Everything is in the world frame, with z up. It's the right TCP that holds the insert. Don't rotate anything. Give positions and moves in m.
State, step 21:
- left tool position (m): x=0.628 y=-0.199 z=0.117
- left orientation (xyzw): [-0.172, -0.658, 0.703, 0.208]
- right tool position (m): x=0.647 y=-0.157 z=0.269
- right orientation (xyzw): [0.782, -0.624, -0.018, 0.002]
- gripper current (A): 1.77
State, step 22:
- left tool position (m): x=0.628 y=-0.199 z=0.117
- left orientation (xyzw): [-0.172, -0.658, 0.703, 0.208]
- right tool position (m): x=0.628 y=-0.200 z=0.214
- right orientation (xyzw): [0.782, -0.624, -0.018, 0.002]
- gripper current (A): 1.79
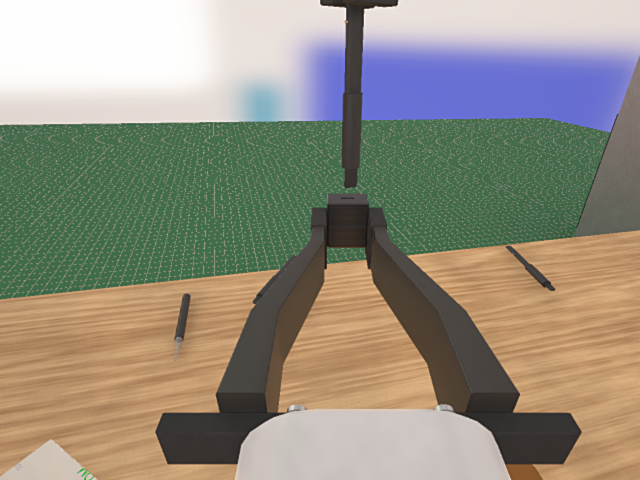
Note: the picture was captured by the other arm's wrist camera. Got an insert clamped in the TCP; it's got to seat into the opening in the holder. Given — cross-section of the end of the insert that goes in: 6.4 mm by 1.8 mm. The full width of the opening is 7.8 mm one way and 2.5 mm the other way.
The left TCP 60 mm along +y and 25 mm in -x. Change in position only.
x=-0.025 y=0.060 z=0.000
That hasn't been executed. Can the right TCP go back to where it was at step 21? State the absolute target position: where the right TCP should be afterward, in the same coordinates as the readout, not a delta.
x=0.647 y=-0.157 z=0.269
